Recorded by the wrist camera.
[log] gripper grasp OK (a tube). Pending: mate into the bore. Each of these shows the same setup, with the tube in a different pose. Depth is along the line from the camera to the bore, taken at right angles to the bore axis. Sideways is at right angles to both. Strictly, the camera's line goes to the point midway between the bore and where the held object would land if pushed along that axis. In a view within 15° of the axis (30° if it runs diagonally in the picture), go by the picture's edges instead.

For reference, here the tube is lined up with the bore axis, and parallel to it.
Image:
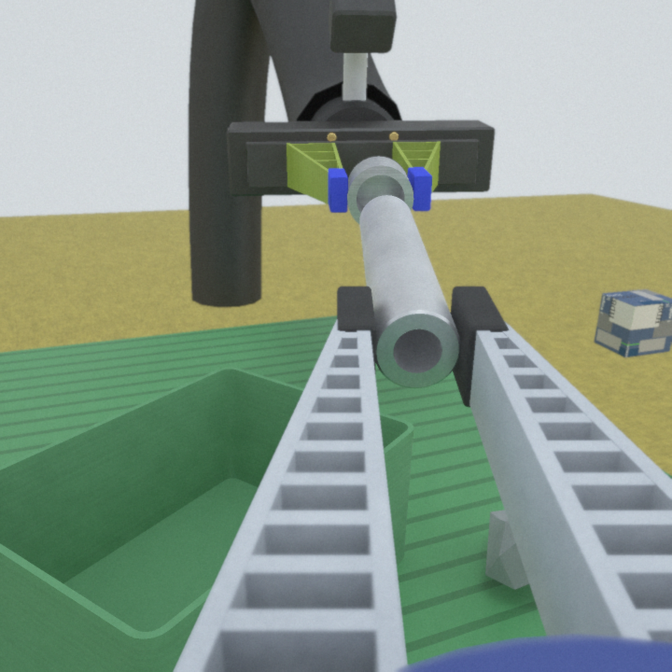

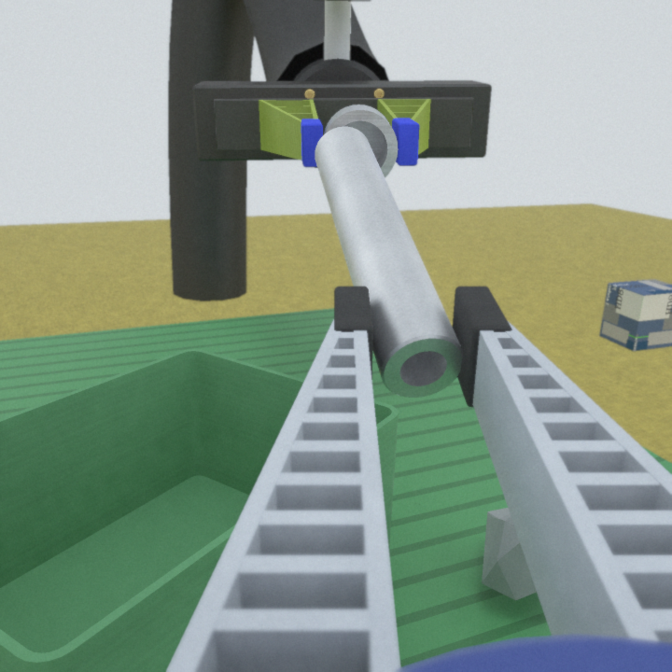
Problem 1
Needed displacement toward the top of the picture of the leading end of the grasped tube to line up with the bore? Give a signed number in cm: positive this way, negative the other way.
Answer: -0.05

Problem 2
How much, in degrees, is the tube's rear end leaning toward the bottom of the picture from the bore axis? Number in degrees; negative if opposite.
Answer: +17

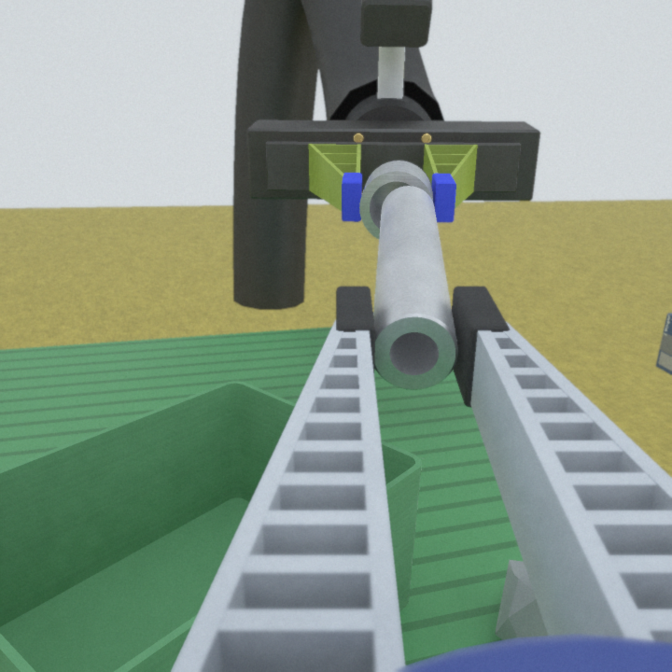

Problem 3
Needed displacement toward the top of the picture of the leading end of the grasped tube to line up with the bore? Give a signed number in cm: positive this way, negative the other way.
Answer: -0.02

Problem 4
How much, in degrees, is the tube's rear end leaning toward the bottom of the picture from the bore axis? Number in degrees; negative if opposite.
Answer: +2

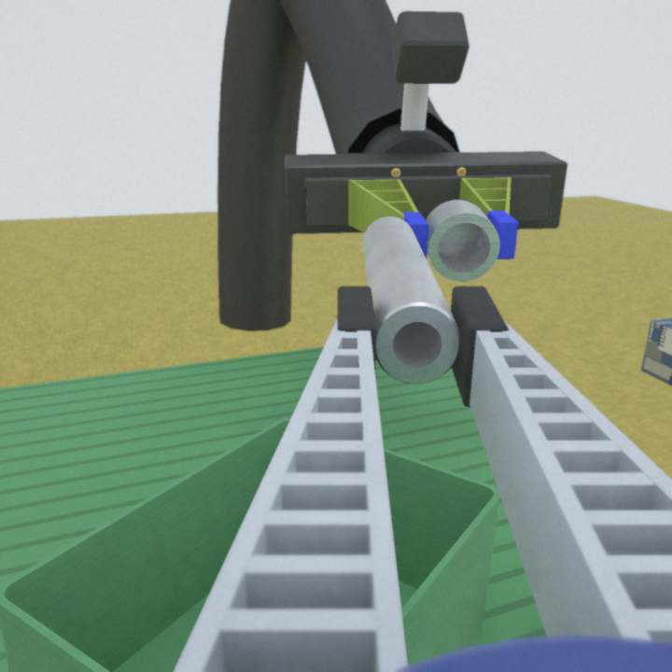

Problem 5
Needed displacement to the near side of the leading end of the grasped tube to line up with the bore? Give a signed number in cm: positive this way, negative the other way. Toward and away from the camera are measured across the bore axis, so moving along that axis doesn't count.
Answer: -1.74

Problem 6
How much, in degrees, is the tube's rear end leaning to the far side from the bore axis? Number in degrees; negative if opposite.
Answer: -5
